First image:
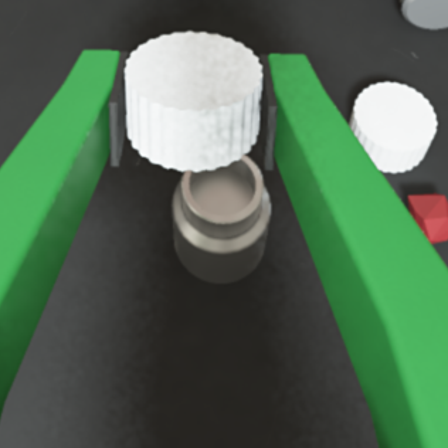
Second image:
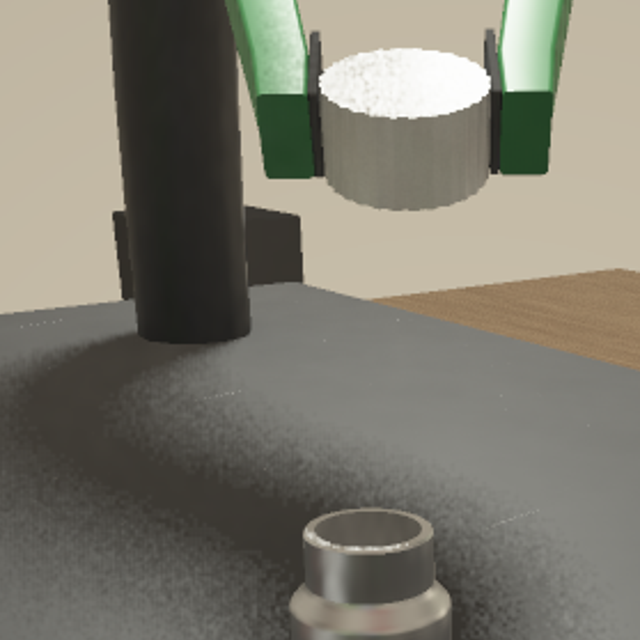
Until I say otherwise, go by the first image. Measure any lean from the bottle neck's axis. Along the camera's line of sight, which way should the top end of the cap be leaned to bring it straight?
Toward the camera
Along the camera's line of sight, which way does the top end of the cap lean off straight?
Away from the camera
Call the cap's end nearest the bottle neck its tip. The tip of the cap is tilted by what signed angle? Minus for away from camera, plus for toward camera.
+20°
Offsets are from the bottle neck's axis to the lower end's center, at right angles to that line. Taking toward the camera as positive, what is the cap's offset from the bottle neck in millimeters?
19 mm
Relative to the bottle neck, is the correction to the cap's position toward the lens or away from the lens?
Away from the lens
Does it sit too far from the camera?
No.
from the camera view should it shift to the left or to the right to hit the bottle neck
to the right
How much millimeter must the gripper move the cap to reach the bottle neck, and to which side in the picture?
9 mm to the right
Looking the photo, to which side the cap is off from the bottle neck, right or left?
Left
